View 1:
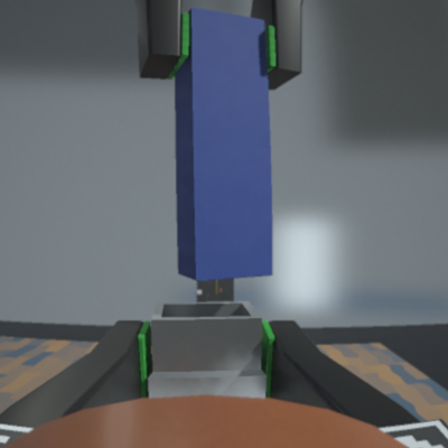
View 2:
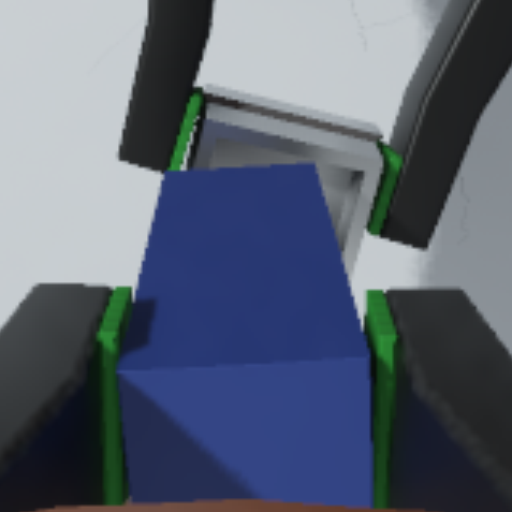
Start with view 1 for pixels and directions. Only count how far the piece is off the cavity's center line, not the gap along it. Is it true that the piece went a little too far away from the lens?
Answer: Yes
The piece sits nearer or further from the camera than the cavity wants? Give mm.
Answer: Further, 1 mm.
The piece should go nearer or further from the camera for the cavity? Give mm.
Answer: Nearer, 1 mm.
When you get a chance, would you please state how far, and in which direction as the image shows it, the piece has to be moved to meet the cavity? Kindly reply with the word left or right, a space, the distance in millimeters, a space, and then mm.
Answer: left 6 mm
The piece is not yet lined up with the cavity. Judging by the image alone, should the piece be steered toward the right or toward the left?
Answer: Toward the left
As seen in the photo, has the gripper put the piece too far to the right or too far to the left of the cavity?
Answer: It has put it too far to the right.
